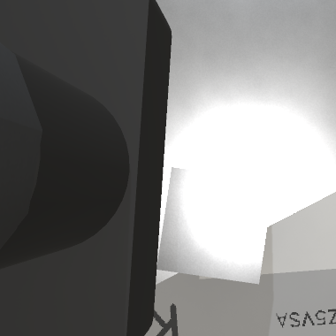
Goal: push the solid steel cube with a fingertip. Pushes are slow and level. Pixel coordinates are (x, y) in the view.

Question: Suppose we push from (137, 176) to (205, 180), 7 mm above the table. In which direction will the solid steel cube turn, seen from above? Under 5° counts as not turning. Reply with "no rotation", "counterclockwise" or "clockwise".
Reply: clockwise
